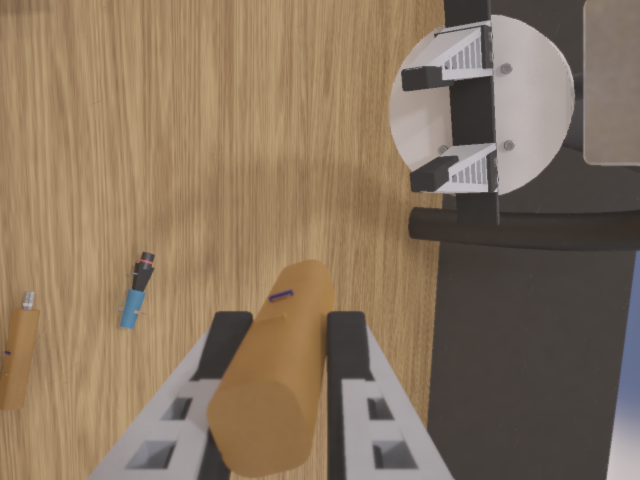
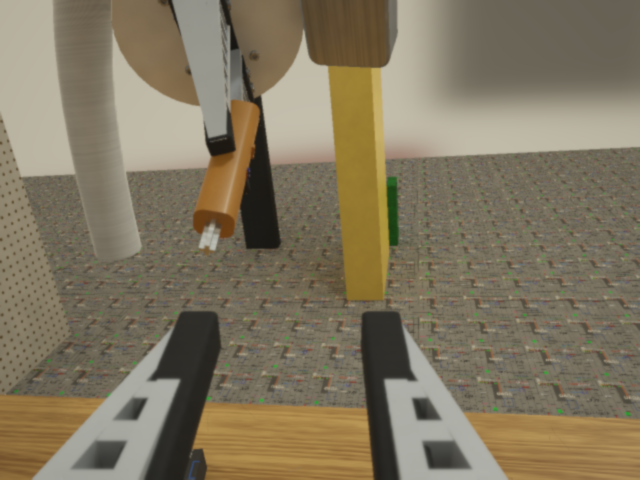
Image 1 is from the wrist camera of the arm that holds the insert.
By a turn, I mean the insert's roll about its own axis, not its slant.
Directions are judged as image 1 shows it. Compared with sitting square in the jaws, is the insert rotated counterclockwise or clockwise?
counterclockwise
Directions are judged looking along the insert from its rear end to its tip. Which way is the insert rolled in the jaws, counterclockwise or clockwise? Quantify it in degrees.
counterclockwise, 18°
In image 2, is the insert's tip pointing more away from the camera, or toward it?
toward
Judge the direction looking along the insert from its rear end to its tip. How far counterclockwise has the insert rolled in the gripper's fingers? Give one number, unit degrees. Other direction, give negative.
+18
